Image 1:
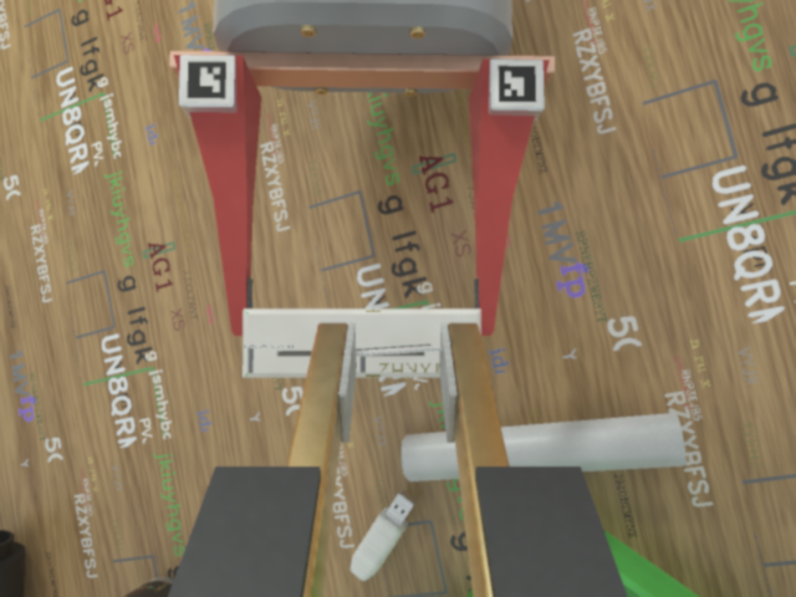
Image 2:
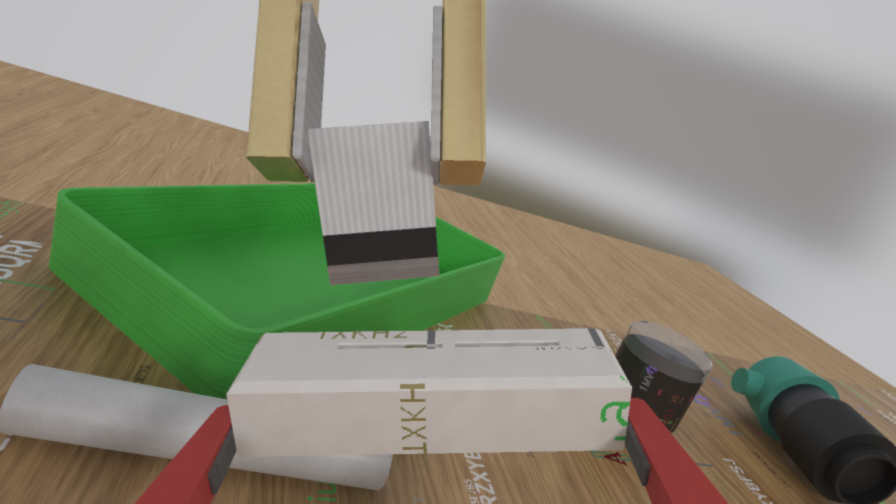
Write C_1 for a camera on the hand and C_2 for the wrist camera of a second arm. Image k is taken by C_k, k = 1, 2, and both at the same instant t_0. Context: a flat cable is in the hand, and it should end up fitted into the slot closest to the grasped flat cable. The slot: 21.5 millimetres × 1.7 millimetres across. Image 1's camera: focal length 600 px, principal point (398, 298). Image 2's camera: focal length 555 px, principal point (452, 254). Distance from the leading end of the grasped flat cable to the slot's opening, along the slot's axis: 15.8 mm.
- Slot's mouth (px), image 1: (390, 353)
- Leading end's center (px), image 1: (391, 348)
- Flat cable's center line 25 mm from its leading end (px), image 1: (397, 351)
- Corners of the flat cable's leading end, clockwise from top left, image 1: (354, 348), (427, 343), (427, 347), (354, 352)
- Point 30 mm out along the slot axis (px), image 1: (392, 358)
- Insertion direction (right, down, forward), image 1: [-0.03, 0.04, 1.00]
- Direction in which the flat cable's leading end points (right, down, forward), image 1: [-0.08, 0.05, 1.00]
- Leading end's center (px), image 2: (385, 279)
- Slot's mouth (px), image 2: (389, 345)
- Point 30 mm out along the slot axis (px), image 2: (382, 205)
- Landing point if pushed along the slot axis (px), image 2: (388, 351)
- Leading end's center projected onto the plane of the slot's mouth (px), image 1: (390, 346)
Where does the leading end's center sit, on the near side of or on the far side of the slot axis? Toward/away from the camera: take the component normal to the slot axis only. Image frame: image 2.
Near side
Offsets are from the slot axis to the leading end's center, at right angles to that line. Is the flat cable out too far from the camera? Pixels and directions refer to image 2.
No
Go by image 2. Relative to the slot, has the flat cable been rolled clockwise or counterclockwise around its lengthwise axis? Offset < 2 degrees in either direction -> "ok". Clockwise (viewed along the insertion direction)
Counterclockwise
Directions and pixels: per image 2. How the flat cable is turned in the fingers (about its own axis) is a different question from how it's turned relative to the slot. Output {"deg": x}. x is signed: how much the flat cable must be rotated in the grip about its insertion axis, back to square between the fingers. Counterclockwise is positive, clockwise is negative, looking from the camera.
{"deg": -4}
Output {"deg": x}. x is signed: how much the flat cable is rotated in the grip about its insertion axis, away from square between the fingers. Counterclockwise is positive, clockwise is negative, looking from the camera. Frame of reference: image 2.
{"deg": 4}
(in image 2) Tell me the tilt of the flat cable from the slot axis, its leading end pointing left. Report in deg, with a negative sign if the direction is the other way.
-3
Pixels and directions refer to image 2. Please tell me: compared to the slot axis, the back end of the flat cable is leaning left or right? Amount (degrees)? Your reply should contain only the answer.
Left, 3 degrees
